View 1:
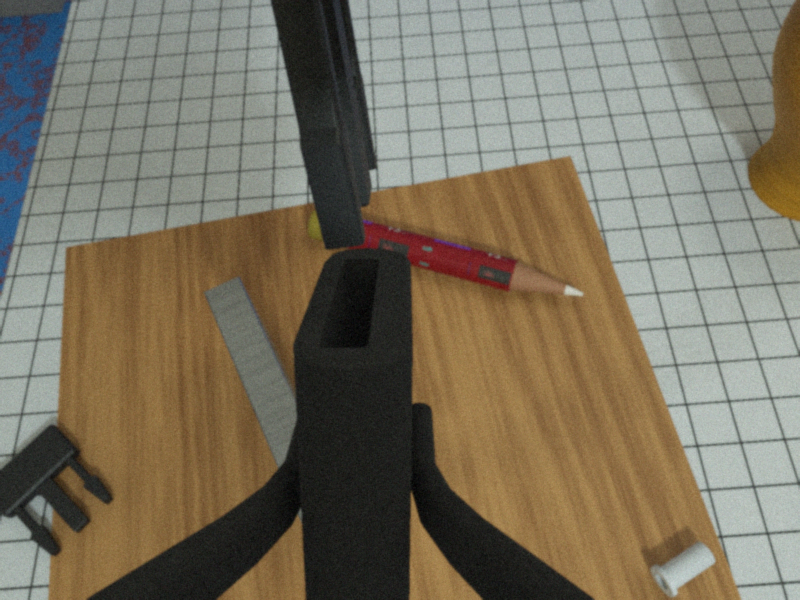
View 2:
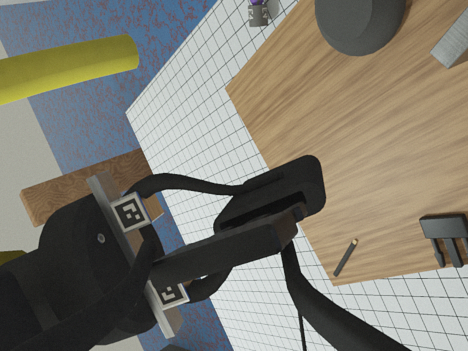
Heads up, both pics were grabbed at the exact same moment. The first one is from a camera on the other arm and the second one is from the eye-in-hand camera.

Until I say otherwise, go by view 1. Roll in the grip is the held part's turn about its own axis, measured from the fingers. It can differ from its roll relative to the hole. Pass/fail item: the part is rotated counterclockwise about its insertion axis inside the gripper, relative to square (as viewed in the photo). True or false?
True
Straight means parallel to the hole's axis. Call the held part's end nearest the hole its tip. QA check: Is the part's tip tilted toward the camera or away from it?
The tip is tilted 8° away from the camera.
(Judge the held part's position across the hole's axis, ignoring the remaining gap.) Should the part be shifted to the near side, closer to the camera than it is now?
Yes
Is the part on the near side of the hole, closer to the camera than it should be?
No
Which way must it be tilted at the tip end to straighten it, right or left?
left
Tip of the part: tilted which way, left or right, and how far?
9° to the right
